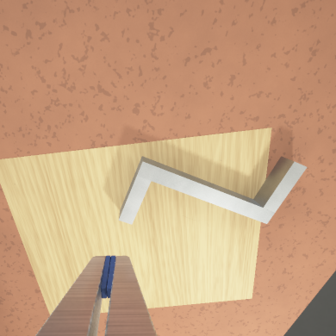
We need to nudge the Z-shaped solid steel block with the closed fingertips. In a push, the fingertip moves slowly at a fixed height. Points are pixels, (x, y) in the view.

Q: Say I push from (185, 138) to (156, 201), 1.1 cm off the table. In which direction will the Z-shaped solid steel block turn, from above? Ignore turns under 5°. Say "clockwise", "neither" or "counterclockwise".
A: counterclockwise
